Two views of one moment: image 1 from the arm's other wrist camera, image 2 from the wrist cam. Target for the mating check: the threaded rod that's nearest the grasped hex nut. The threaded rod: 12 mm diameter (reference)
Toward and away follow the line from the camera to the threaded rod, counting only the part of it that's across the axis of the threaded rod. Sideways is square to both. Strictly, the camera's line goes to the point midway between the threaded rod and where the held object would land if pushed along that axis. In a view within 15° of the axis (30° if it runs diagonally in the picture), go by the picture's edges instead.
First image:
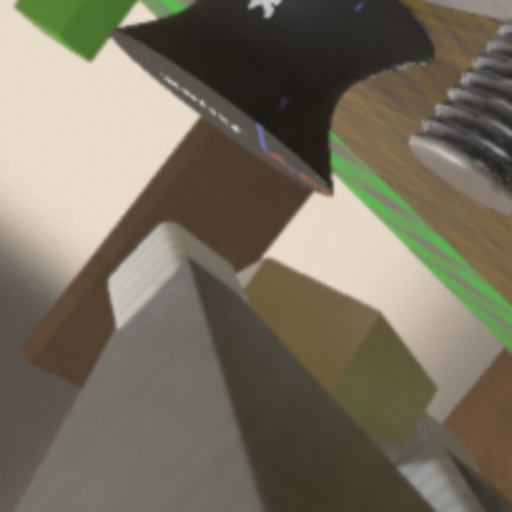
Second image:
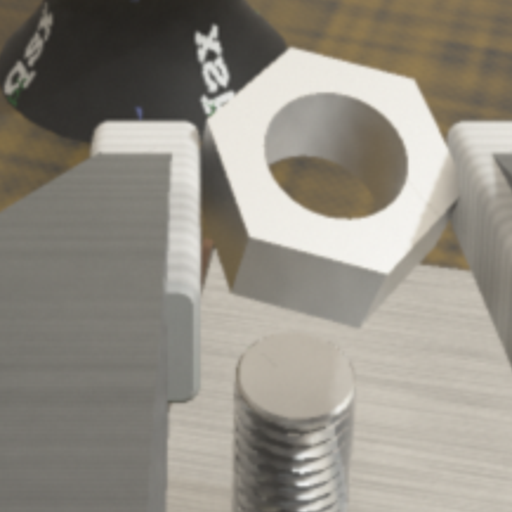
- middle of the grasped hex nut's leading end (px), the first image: (326, 329)
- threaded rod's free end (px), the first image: (459, 178)
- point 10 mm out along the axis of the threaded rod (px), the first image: (392, 262)
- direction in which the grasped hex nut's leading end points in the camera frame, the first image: [0.61, -0.73, 0.30]
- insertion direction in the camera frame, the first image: [0.60, -0.79, -0.08]
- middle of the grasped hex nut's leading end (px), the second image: (312, 215)
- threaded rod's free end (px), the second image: (295, 373)
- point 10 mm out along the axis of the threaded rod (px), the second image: (299, 293)
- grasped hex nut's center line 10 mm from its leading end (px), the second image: (335, 155)
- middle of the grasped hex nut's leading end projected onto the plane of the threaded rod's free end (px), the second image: (303, 371)
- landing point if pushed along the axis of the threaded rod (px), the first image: (452, 173)
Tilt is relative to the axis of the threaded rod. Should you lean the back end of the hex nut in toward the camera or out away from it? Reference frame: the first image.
away
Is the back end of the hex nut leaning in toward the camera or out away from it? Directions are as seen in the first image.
toward
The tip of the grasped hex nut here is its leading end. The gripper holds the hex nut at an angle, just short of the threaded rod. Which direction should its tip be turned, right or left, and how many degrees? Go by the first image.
Right, 5 degrees
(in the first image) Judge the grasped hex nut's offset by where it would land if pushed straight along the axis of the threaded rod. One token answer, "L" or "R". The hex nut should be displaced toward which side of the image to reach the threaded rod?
R
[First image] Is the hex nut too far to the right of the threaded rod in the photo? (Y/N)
N
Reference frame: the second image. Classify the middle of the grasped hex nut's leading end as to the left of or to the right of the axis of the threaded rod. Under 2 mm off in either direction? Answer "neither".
neither
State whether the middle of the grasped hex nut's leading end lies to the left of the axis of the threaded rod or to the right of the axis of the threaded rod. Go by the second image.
right
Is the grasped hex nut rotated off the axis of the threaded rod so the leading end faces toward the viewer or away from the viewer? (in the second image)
away
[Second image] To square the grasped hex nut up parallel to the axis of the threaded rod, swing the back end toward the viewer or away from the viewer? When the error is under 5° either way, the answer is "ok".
away
